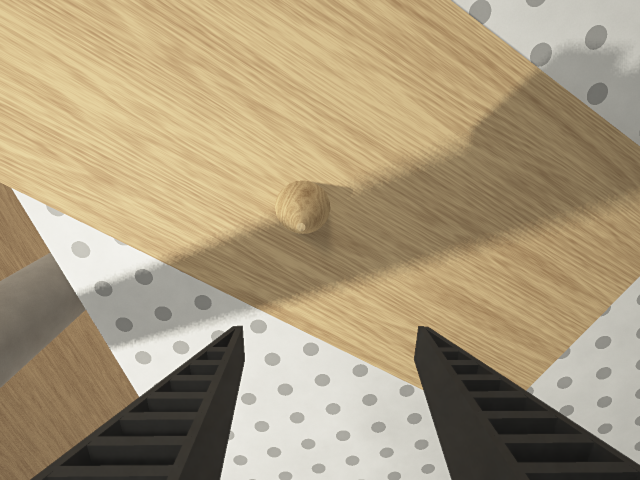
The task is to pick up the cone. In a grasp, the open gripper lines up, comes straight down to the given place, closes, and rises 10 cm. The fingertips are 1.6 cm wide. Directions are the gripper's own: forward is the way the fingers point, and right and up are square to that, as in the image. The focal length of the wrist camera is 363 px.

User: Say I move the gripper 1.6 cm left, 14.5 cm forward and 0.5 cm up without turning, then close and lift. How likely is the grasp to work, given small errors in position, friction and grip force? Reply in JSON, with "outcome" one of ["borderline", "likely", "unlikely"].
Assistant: {"outcome": "likely"}

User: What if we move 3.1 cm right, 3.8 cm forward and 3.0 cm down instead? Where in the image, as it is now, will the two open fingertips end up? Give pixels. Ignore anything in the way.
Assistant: (319, 345) and (449, 345)

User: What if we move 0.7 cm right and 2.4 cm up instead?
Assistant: (258, 289) and (440, 290)

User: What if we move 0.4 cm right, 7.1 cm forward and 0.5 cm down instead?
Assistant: (273, 274) and (389, 274)

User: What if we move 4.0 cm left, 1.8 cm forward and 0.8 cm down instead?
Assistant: (160, 333) and (313, 333)
